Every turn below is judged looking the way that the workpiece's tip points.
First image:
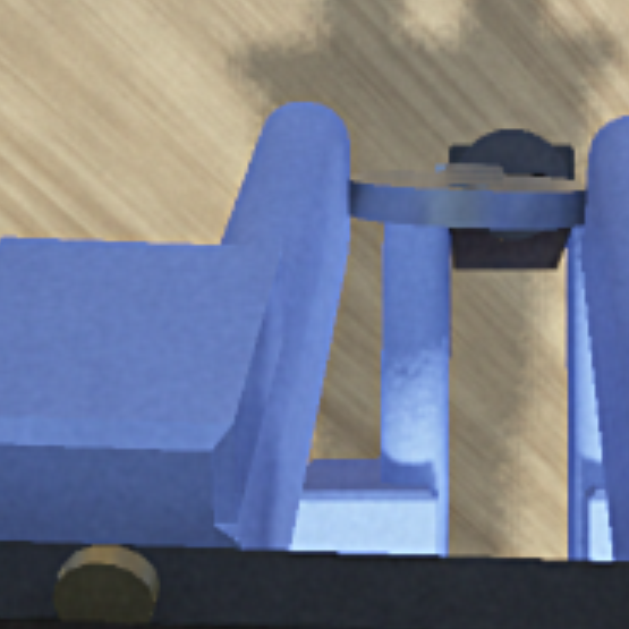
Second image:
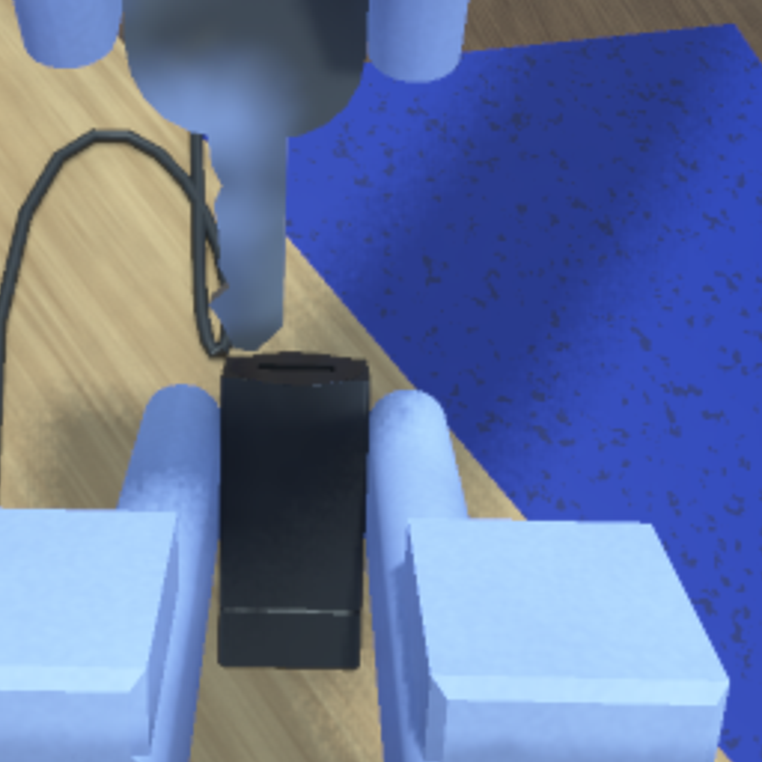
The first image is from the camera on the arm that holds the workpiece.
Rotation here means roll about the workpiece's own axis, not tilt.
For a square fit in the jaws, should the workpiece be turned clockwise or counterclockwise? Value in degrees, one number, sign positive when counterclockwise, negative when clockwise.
0
